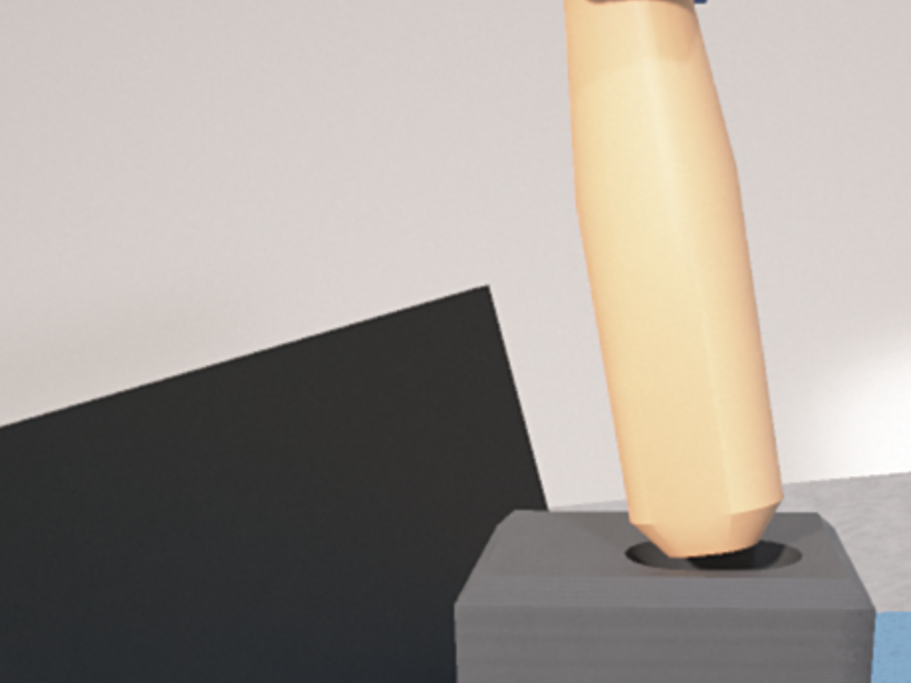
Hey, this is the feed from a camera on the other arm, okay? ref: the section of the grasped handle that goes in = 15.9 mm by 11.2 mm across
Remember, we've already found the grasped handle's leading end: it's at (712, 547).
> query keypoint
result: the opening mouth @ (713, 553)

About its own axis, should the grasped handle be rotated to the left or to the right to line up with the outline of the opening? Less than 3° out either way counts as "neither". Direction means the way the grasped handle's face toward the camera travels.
right

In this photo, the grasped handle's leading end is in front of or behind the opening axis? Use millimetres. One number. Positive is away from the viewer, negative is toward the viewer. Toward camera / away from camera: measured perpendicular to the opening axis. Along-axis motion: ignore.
-1.8

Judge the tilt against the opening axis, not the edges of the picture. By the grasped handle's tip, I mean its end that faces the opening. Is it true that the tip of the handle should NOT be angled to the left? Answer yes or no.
no

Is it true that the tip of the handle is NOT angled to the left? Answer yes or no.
yes

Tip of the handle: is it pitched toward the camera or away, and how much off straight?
Toward, 4°

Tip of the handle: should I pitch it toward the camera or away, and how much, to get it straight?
Away, 4°

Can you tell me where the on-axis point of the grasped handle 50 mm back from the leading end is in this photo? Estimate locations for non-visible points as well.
(629, 19)

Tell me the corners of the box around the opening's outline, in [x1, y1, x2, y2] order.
[625, 538, 802, 570]

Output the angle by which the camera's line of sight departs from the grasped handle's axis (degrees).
81°

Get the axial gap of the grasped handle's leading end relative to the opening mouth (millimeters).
1.1 mm

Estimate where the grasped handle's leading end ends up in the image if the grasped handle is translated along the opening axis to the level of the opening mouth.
(712, 558)

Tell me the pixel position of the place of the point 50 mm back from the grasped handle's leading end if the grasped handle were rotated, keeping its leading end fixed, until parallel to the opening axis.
(726, 1)

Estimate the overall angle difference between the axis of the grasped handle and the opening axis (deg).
11°

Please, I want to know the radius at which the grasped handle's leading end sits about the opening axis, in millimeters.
1.8 mm
